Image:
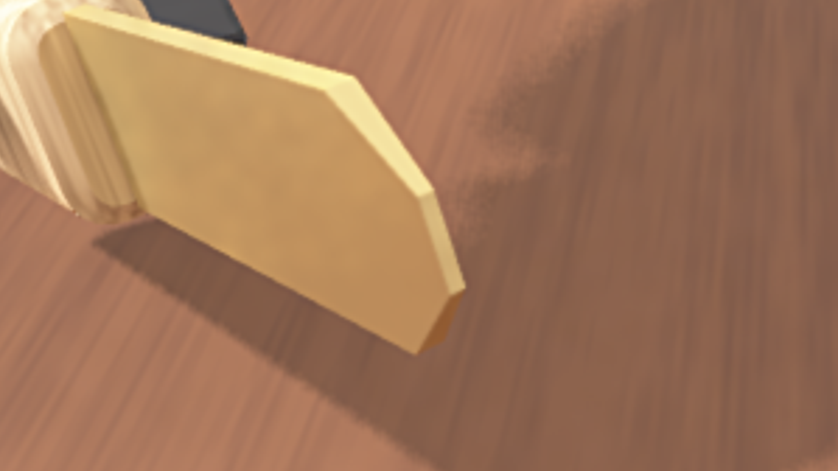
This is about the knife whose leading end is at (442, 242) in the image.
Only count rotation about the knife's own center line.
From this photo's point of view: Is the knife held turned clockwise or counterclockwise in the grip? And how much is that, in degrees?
Counterclockwise, 7°
